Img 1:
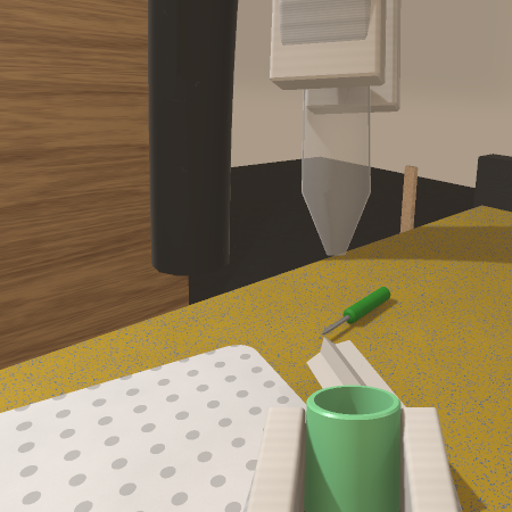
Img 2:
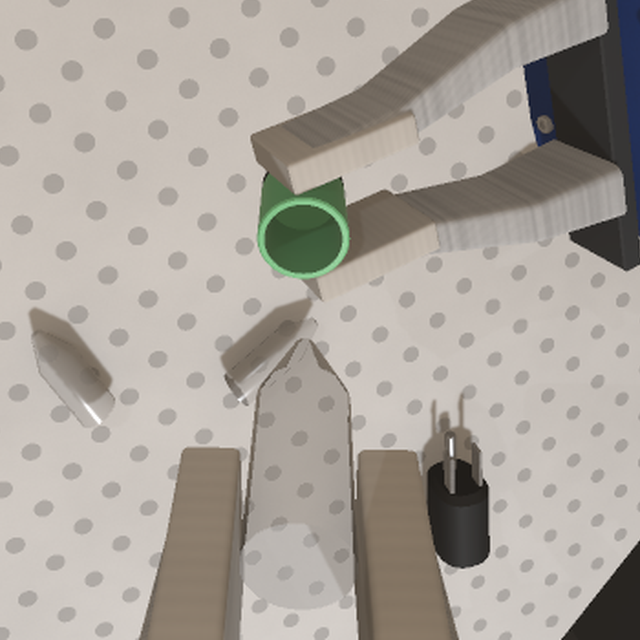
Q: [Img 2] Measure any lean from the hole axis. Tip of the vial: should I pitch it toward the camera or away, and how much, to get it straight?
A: Away, 1.5°
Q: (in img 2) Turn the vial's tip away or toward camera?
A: away
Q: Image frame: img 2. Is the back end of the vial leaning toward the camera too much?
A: No
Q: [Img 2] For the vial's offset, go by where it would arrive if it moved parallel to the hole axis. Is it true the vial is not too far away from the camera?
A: No
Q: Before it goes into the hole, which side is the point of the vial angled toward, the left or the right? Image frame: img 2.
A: It's angled toward the right.
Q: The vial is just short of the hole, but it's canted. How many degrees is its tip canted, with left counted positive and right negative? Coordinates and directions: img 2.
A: -1.5°
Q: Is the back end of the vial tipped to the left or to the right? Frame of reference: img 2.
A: left
